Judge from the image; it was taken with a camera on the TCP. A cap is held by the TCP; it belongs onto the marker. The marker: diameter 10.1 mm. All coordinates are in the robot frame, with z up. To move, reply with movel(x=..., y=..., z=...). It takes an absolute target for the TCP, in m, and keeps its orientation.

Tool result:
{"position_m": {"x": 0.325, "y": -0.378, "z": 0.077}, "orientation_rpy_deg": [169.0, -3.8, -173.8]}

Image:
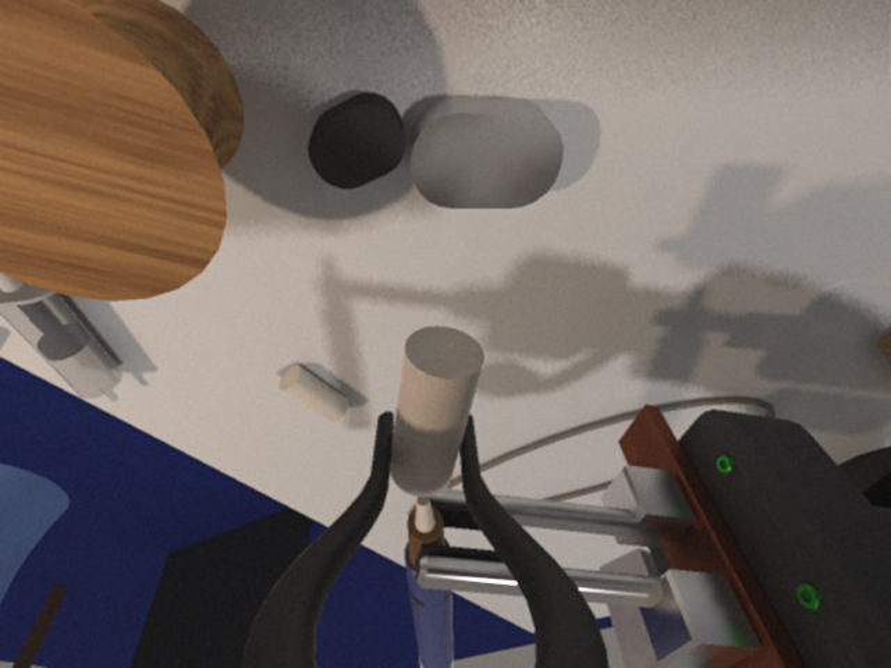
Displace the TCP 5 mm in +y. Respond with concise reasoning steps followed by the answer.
Now at {"x": 0.325, "y": -0.378, "z": 0.077}
Move by {"x": 0.000, "y": 0.005, "z": 0.000}
x: 0.325 + 0.000 = 0.325
y: -0.378 + 0.005 = -0.373
z: 0.077 + 0.000 = 0.077
So: movel(x=0.325, y=-0.373, z=0.077)

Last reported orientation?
[169.0, -3.8, -173.8]
